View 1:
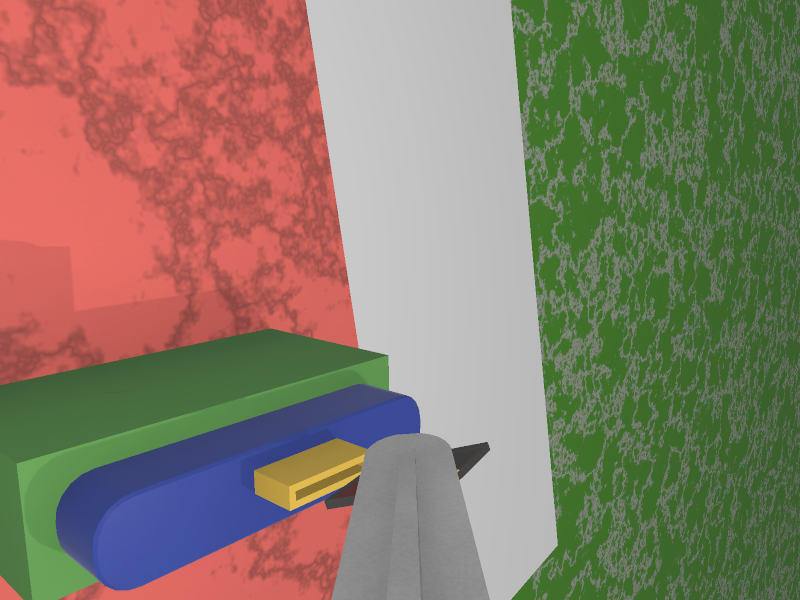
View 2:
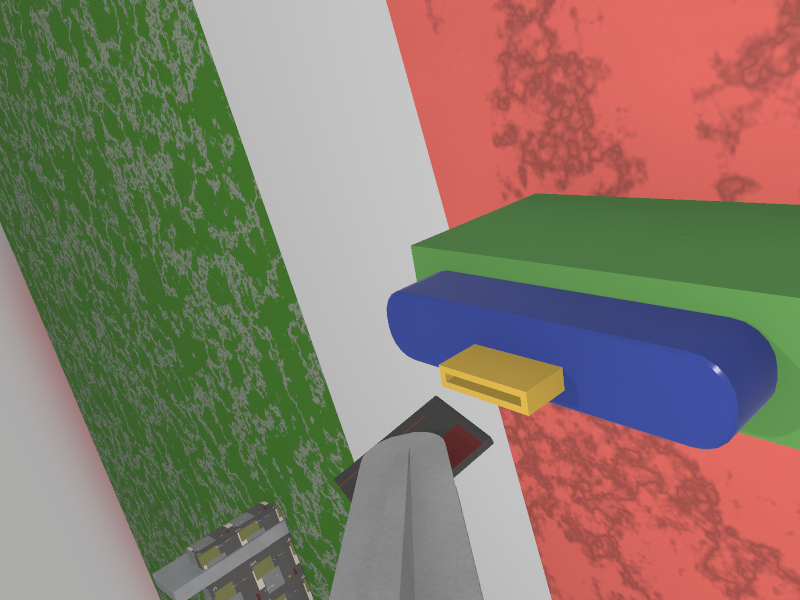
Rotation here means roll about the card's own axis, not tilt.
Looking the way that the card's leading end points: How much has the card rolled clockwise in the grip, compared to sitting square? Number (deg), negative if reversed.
8
